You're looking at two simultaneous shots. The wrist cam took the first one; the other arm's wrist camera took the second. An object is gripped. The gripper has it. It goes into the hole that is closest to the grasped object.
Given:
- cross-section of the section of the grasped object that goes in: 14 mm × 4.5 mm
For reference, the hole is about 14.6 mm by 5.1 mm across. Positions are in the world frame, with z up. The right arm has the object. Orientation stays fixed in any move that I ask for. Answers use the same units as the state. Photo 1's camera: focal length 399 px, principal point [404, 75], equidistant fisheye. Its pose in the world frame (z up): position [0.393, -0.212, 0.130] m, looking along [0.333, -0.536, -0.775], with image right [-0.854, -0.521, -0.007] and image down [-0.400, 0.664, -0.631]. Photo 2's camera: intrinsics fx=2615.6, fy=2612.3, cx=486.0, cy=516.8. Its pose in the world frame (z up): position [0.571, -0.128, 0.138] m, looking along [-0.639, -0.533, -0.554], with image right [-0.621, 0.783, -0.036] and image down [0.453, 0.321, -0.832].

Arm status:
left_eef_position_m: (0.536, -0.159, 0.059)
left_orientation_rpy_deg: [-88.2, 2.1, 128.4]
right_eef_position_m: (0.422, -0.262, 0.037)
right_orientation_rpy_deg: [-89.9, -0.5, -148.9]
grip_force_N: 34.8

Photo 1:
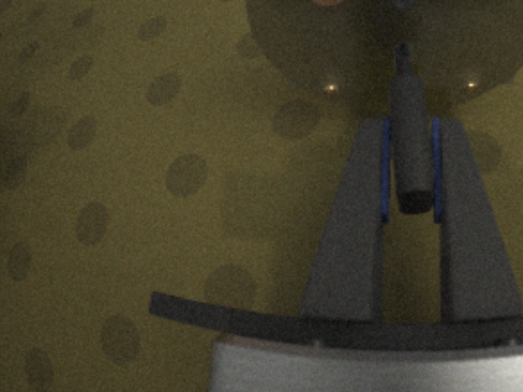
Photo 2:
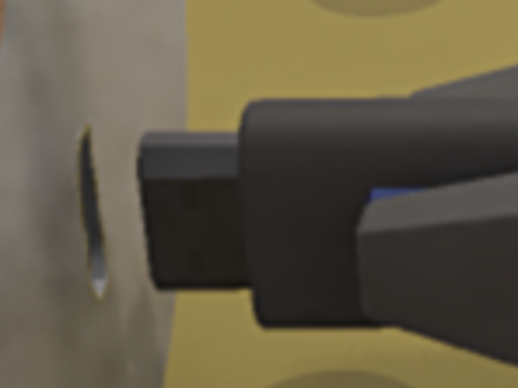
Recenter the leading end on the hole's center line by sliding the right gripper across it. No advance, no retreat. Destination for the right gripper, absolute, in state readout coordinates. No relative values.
(0.422, -0.262, 0.037)
